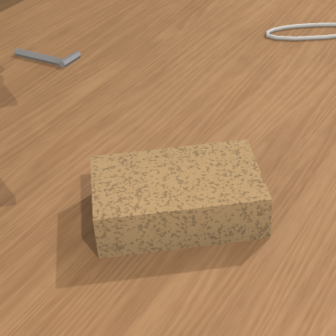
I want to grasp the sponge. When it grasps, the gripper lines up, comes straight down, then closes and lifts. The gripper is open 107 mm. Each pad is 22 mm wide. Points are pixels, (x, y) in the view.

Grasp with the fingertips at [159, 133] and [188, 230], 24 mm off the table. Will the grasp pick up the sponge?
Yes.
